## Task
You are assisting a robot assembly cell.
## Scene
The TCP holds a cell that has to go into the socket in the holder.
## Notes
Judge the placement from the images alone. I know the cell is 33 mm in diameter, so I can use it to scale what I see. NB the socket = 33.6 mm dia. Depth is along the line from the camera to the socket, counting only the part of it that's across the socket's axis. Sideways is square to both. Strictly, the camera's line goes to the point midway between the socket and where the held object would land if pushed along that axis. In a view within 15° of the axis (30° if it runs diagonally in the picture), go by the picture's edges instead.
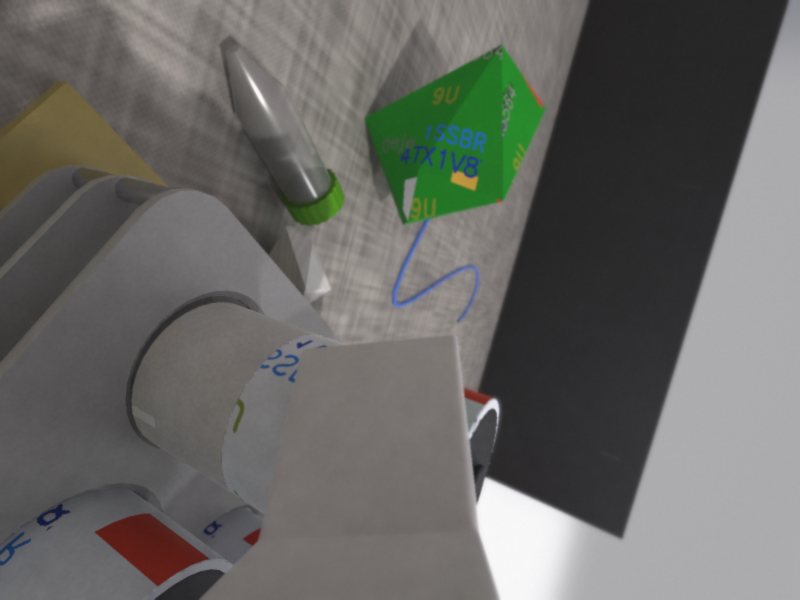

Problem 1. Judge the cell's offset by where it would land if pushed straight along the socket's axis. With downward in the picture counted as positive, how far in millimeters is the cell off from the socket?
+1 mm
